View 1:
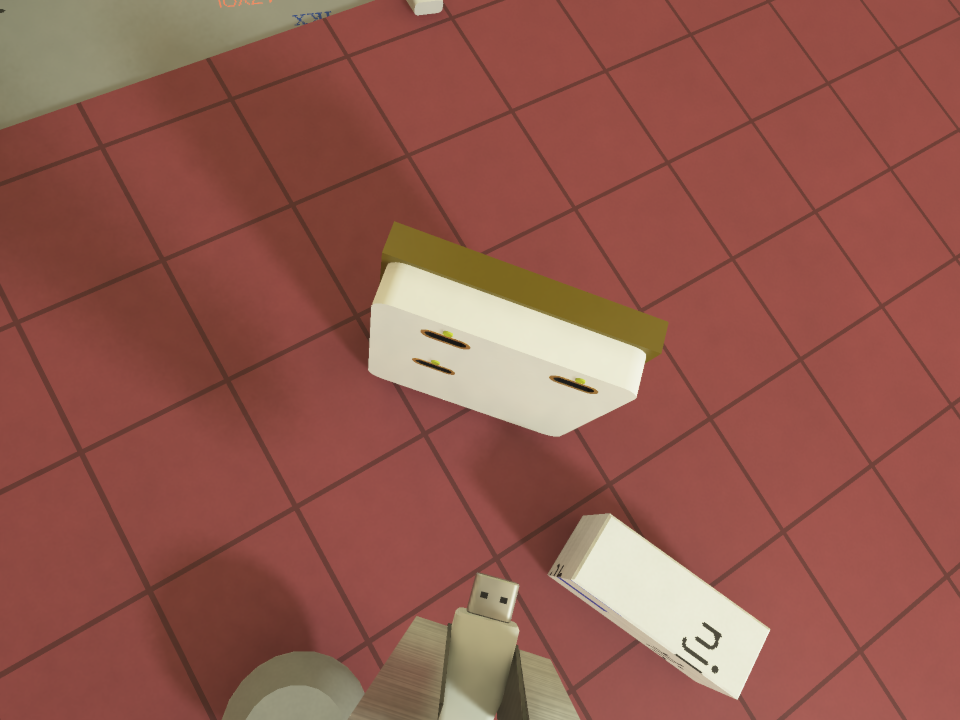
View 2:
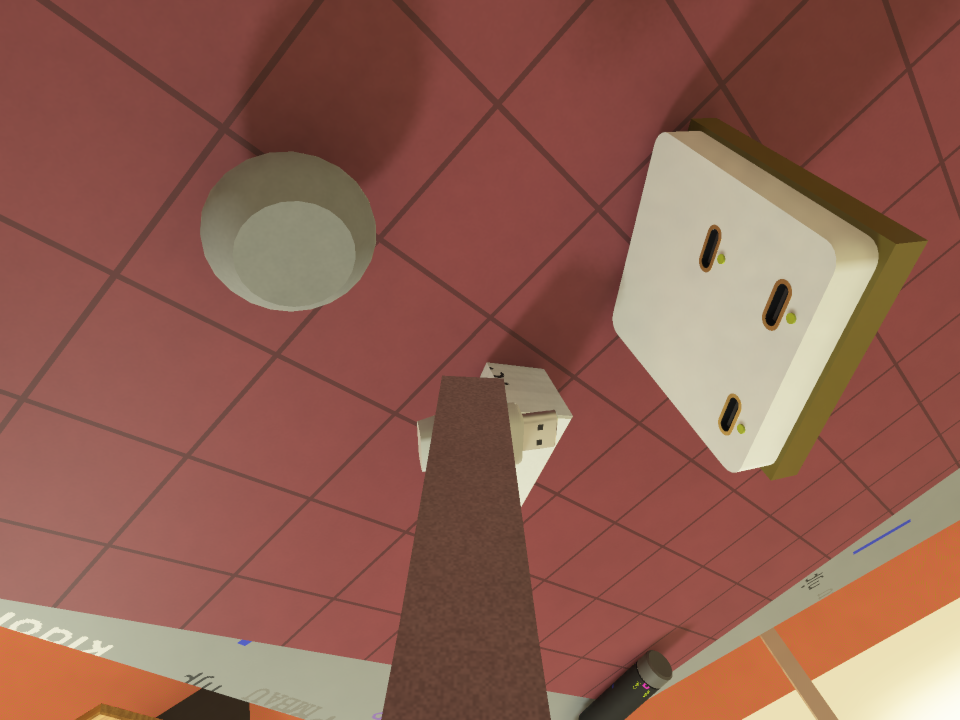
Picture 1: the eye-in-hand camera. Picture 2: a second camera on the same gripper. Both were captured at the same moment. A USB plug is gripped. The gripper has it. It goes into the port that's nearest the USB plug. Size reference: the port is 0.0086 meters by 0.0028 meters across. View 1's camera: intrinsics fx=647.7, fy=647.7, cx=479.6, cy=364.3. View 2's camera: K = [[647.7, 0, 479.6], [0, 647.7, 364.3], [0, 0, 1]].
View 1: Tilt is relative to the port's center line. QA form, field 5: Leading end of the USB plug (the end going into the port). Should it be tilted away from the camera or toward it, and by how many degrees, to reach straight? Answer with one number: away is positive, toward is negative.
6°
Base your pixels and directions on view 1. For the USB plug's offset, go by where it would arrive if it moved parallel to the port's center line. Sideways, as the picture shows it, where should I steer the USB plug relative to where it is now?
Further right
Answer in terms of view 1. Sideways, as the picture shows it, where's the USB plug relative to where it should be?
Too far left
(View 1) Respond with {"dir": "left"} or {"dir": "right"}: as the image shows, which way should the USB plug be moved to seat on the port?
{"dir": "right"}
